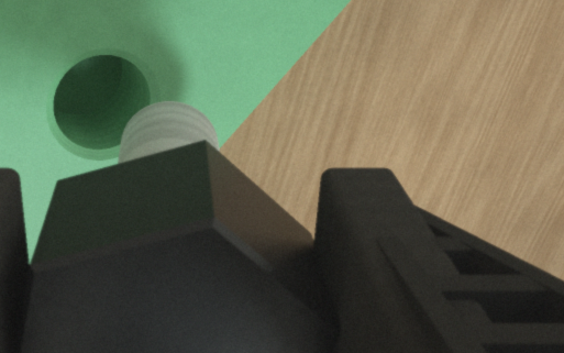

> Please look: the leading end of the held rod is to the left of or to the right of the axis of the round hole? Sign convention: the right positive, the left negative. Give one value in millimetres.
7
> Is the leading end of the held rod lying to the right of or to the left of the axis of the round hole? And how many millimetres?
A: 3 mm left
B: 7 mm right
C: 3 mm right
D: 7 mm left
B
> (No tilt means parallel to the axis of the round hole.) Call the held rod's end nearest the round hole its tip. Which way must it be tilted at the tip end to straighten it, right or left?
left
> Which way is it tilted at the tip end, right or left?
right
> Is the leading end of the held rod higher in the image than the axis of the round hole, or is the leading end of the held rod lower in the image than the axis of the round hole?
Lower
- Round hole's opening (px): [104, 106]
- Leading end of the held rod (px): [169, 147]
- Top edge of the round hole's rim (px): [102, 57]
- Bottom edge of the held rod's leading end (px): [169, 190]
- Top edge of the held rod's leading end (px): [169, 101]
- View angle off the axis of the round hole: 25°
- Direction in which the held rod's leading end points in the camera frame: [0.00, -0.45, 0.89]
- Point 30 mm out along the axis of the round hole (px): [178, 204]
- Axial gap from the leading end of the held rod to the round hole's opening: 8 mm
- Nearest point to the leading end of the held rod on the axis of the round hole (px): [120, 127]
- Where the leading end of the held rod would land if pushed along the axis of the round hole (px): [151, 126]
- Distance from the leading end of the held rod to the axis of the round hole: 8 mm
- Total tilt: 19°
